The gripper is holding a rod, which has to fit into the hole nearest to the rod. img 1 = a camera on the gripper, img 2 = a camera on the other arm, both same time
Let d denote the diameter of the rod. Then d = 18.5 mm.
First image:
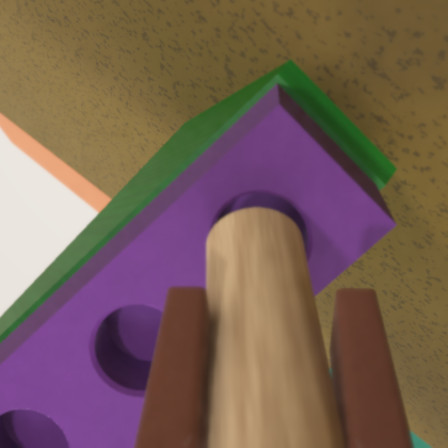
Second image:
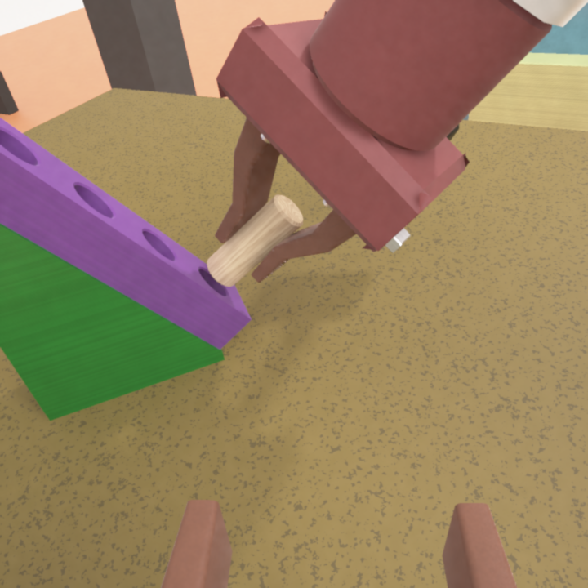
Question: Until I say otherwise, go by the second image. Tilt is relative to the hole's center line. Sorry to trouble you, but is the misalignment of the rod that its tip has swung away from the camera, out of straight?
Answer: Yes

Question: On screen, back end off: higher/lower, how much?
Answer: Lower, 2°

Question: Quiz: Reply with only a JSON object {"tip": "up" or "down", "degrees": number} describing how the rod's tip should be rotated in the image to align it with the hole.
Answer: {"tip": "down", "degrees": 2}

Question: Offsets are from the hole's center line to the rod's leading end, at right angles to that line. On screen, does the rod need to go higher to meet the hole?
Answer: No

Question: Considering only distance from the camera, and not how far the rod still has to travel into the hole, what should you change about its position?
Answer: Move it closer to the camera

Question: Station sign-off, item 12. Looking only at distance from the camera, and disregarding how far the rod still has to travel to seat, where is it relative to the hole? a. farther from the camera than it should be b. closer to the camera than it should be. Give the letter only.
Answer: a
